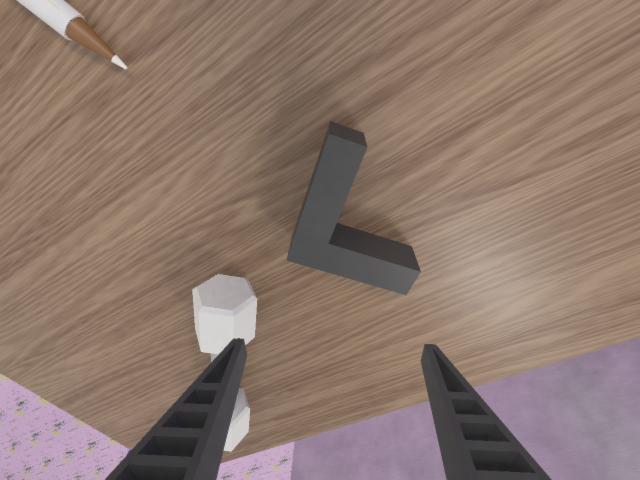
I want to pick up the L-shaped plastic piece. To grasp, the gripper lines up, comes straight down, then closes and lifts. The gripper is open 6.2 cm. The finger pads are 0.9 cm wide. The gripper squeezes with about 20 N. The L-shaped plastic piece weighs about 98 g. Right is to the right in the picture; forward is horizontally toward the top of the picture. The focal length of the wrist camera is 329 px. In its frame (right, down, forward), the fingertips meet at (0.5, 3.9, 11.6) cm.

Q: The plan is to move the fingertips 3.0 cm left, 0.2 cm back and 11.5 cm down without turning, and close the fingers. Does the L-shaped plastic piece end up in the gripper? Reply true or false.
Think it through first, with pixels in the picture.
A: Open fingertips: (242, 207) and (336, 209)
Their height above the table: 1.8 cm
Way in: a finger hits the L-shaped plastic piece at (341, 211).
Answer: false
